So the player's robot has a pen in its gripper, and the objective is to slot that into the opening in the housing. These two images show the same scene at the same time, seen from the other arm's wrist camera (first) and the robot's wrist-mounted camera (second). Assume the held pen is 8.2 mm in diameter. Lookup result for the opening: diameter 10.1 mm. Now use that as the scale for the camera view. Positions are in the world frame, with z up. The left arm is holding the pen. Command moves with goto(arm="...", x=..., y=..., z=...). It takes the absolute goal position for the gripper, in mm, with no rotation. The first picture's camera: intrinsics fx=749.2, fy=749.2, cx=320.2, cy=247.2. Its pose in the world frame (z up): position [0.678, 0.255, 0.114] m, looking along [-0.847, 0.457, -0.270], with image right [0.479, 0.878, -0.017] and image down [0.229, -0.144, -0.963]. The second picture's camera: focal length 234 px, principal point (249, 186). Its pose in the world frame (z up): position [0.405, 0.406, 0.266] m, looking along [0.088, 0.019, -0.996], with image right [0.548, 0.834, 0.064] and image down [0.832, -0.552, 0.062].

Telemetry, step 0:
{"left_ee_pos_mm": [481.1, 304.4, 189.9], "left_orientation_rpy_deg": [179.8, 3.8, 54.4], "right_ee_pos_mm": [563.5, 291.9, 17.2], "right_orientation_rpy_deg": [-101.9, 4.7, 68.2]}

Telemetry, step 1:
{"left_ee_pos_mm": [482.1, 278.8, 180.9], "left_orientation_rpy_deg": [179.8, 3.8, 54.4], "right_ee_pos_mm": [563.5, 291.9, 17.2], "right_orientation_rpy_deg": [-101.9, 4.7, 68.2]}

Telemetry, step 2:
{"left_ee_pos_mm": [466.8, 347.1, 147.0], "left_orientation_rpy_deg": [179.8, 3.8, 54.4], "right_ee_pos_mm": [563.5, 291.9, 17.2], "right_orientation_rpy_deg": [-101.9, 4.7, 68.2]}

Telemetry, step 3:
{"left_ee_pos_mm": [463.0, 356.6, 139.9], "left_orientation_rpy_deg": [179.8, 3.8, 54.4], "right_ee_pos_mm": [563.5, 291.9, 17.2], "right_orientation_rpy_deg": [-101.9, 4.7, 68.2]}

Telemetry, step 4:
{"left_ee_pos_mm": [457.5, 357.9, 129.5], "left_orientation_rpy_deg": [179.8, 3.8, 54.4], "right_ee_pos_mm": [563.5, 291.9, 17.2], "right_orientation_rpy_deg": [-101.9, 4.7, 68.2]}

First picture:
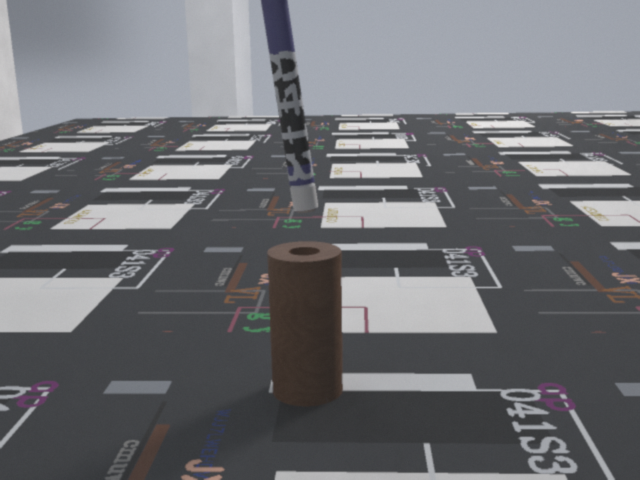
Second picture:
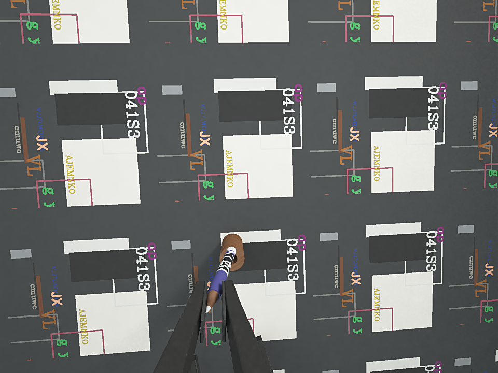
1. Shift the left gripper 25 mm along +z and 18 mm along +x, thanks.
goto(arm="left", x=475.5, y=357.9, z=154.5)

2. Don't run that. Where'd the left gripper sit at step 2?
[466.8, 347.1, 147.0]

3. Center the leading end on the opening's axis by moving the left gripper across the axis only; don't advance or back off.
goto(arm="left", x=467.4, y=351.7, z=129.5)
